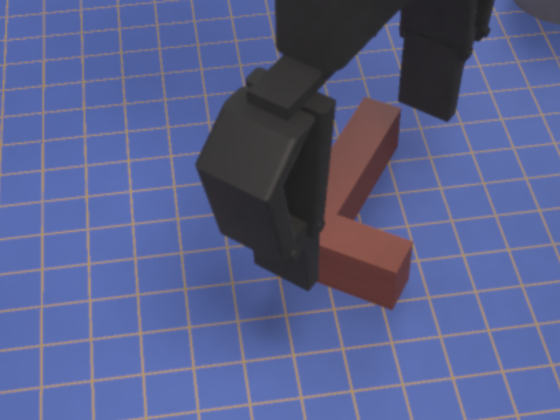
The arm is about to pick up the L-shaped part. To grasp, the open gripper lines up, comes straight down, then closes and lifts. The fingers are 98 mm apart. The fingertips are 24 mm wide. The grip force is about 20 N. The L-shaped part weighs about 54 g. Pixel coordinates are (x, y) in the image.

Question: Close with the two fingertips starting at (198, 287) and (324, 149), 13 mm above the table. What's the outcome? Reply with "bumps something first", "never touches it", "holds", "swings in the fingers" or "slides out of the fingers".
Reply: bumps something first
